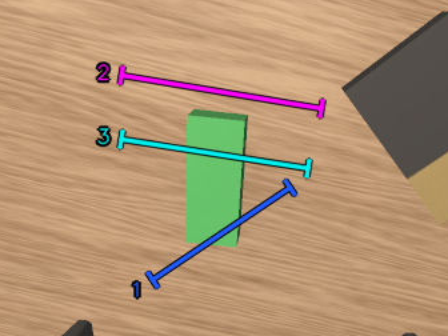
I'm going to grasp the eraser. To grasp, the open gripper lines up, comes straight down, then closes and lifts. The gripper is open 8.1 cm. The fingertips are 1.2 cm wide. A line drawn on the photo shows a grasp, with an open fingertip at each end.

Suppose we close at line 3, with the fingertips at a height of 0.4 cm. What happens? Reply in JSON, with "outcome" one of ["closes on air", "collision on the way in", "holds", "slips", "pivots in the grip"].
{"outcome": "holds"}
